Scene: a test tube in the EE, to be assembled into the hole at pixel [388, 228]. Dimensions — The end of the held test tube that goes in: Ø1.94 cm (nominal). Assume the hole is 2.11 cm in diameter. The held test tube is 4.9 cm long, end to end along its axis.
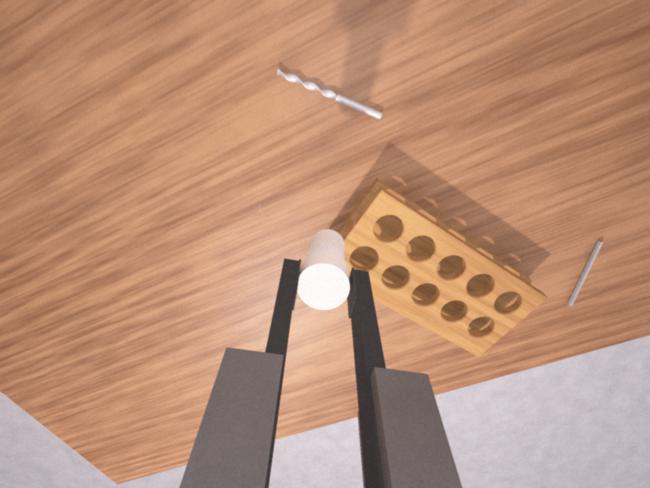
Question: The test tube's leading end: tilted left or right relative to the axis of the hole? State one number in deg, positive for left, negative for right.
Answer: -1
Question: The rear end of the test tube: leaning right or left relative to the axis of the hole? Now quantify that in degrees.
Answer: Left, 1°
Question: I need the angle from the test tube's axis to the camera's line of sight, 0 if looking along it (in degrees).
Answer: 23°
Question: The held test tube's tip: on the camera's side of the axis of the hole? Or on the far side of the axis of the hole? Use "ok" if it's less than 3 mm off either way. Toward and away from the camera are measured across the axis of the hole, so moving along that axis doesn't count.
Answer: Camera's side
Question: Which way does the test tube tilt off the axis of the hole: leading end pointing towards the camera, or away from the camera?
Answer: Away
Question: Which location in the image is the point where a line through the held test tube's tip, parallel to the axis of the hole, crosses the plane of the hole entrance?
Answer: (327, 214)
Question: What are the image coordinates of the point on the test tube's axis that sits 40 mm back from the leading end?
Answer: (324, 277)
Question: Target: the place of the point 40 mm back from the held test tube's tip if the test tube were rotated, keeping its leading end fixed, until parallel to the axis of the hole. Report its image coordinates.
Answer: (326, 283)
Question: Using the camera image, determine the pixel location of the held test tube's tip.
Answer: (327, 244)
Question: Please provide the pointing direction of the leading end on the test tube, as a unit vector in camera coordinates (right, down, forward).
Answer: [0.05, -0.38, 0.93]
